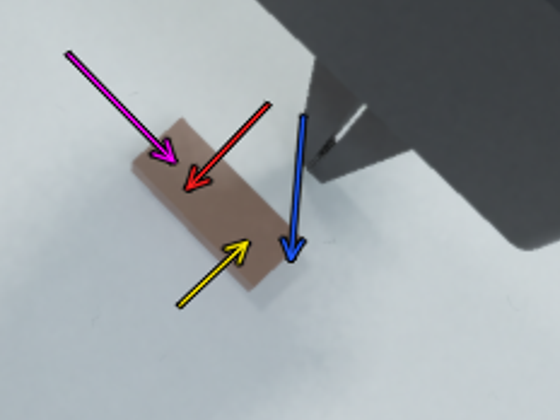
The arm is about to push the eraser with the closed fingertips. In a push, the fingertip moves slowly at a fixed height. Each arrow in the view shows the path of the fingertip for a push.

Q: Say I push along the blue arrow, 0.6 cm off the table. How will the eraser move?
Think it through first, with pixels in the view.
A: The push goes from (303, 116) to (291, 259).
In the view, it goes mostly down.
The center of mass is at (215, 204).
The push's line passes right of the center of mass.
Pushing down, right of the center of mass, turns it clockwise.
Answer: It slides, and turns clockwise by about 15° (seen from above).
